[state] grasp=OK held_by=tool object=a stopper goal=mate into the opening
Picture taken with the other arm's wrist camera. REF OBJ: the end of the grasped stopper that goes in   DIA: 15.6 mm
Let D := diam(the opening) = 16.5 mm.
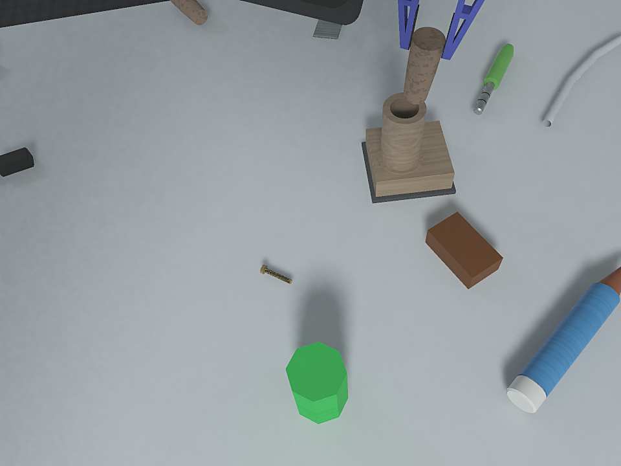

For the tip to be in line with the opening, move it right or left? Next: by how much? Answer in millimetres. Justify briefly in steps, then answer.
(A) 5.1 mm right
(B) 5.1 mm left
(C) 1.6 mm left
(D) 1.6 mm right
Tip at [415, 95], opening at [404, 107]
Gap along the axis ≈ 9.1 mm
Pushed straight in, it lands at [413, 107]
Its miss has a component of 9.0 px right
Scale that way ≈ 1.78 px/mm
Offset = 9.0 / 1.78 = 5.1 mm
Final answer: B

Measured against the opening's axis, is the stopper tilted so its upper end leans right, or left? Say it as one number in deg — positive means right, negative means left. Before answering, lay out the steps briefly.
Tip at [415, 95]
30 mm back along its center line: [425, 54]
If it were straight, that would be at [420, 51]
The difference has a component of 5.2 px right
At about 1.99 px/mm, that's 5.2 / 1.99 = 2.6 mm
Its upper end leans asin(2.6 / 30) = 5° that way, so its tip points left
Final answer: +5

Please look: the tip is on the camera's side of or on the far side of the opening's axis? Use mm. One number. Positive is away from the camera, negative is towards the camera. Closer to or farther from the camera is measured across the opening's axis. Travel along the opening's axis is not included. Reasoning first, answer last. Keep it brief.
Tip at [415, 95], opening at [404, 107]
Gap along the axis ≈ 9.1 mm
Pushed straight in, it lands at [413, 107]
Its miss has a component of 1.6 px away from the camera
Scale that way ≈ 1.28 px/mm
Offset = 1.6 / 1.28 = 1.2 mm
Final answer: +1.2

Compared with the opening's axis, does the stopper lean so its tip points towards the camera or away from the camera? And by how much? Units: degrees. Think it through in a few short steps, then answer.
If it were straight, the stopper would be seen about 46° from end-on
It's seen about 43° from end-on
Its upper end leans 46 - 43 = 3° towards the camera, so its tip points away from the camera
Final answer: Away, 3 deg
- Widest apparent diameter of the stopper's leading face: 24 px
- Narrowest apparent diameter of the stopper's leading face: 18 px
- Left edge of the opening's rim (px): [390, 106]
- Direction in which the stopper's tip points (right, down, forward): [-0.01, 0.48, 0.88]
